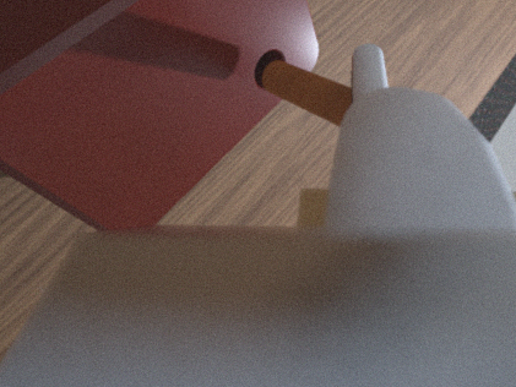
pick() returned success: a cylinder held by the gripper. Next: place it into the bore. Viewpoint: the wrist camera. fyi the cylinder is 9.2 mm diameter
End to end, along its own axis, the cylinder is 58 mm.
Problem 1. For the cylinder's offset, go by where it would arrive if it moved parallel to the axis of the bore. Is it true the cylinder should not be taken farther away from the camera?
No

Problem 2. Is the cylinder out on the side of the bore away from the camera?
No

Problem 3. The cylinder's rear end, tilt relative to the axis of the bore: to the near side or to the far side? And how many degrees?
near side, 12 degrees
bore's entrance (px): (270, 70)
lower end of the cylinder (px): (276, 77)
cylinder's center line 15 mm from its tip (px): (311, 92)
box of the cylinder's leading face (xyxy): [262, 60, 290, 93]
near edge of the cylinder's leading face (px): (263, 71)
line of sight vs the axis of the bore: 49 degrees
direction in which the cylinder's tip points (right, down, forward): [-0.69, -0.36, 0.63]
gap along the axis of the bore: 6.1 mm
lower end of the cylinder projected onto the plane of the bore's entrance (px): (261, 69)
